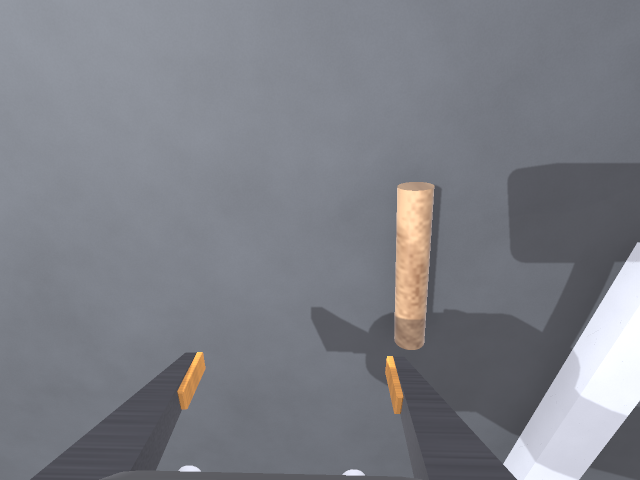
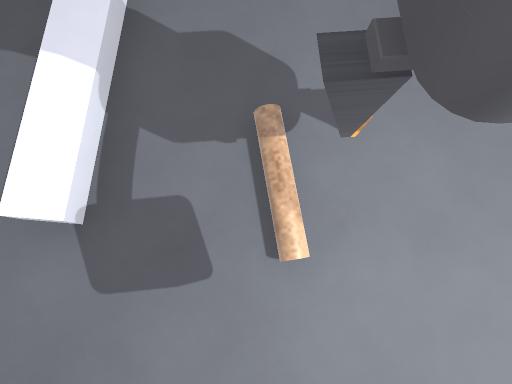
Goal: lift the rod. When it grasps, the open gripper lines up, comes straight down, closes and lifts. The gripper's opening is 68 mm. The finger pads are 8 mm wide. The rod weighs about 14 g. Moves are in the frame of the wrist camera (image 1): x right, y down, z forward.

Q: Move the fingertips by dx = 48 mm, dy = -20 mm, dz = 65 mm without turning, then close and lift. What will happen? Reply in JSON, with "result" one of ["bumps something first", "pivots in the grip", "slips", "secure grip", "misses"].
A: {"result": "secure grip"}

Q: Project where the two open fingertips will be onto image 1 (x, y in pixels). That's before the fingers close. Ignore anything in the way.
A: (328, 284) and (447, 286)
